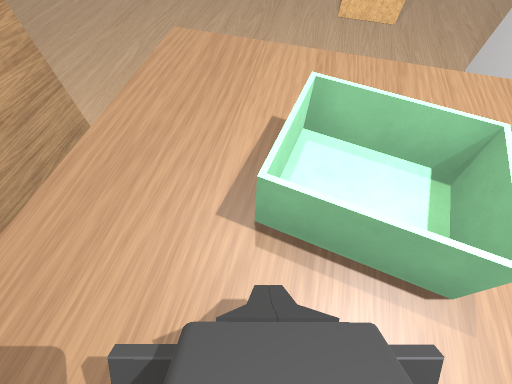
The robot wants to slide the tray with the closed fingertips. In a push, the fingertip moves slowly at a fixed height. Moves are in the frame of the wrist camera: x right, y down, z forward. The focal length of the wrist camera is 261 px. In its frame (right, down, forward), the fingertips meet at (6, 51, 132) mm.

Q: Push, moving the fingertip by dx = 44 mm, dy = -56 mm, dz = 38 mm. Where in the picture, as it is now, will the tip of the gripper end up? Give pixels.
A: (333, 183)

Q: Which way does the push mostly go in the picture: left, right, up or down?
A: up

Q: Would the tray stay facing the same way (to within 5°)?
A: No.

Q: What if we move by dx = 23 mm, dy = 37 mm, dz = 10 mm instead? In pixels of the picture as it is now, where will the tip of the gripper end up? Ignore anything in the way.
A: (309, 352)

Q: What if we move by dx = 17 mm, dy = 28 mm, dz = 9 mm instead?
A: (299, 337)

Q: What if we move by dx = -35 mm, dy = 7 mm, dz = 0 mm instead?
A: (199, 304)
